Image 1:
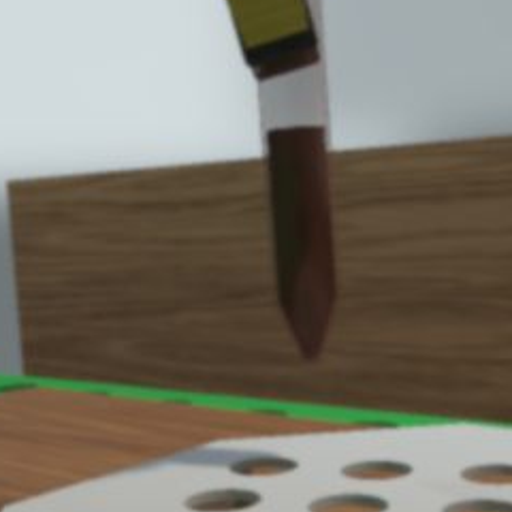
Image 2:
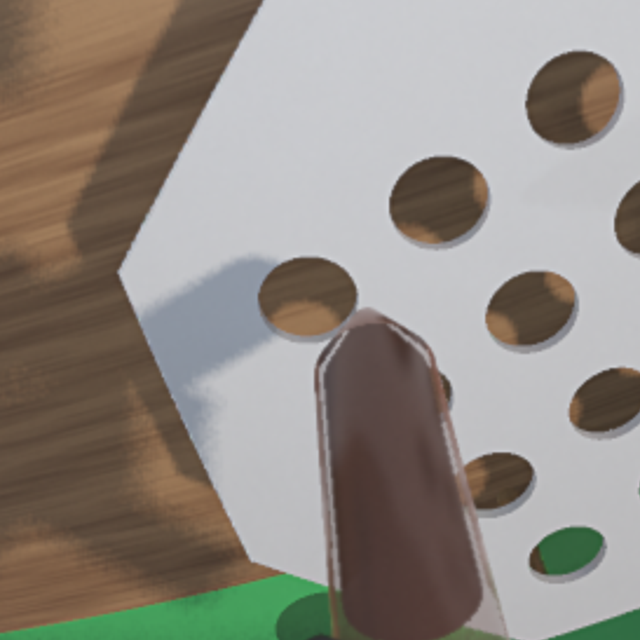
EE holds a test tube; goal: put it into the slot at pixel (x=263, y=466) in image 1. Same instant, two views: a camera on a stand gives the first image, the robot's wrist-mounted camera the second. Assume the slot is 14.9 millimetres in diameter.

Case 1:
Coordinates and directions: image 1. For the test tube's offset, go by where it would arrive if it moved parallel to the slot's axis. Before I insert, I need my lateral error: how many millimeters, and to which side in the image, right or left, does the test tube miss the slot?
11.3 mm, right
